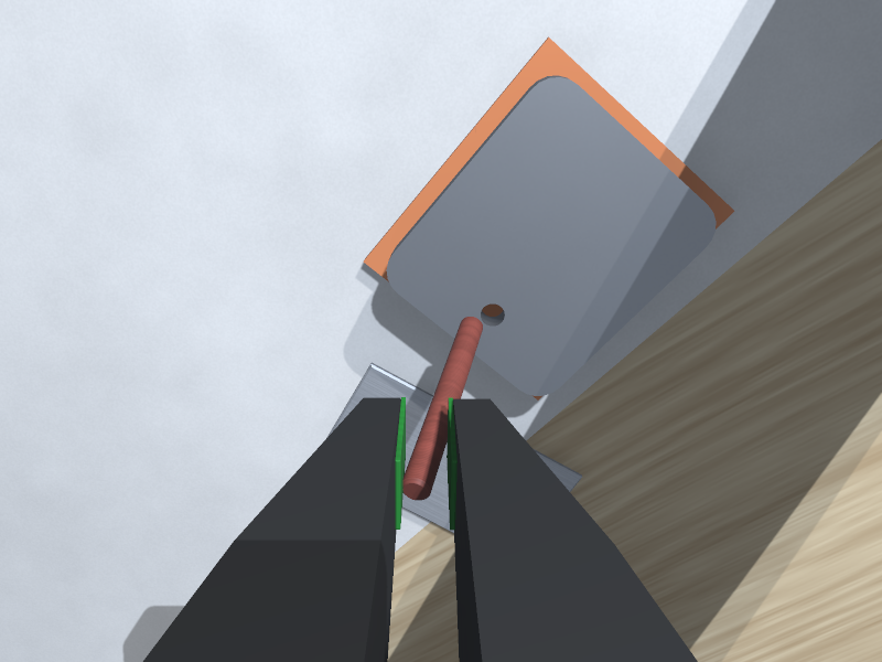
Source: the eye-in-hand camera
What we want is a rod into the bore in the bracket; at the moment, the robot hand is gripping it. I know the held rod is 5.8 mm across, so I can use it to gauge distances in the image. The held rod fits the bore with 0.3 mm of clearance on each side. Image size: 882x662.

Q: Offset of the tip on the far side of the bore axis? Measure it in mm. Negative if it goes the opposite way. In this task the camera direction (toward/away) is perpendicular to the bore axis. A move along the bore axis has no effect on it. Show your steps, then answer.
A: Tip at [472, 324], bore at [492, 315]
Gap along the axis ≈ 9.5 mm
Pushed straight in, it lands at [473, 310]
Its miss has a component of 3.8 px towards the camera
Scale that way ≈ 3.56 px/mm
Offset = 3.8 / 3.56 = 1.1 mm
Answer: -1.1

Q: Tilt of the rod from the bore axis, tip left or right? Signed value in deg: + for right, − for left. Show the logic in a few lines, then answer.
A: Tip at [472, 324]
50 mm back along its center line: [423, 465]
If it were straight, that would be at [465, 429]
The difference has a component of 42.1 px left
At about 5.33 px/mm, that's 42.1 / 5.33 = 7.9 mm
Its back end leans asin(7.9 / 50) = 9° that way, so its tip points right
Answer: 9

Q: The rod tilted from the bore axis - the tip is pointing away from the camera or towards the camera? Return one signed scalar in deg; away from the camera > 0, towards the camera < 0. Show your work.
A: Tip at [472, 324]
50 mm back along its center line: [423, 465]
If it were straight, that would be at [465, 429]
The difference has a component of 42.3 px away from the camera
At about 4.57 px/mm, that's 42.3 / 4.57 = 9.3 mm
Its back end leans asin(9.3 / 50) = 11° that way, so its tip points towards the camera
Answer: -11
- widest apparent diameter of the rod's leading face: 18 px
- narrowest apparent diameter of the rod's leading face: 14 px
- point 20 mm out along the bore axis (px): [492, 346]
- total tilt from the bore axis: 14 degrees
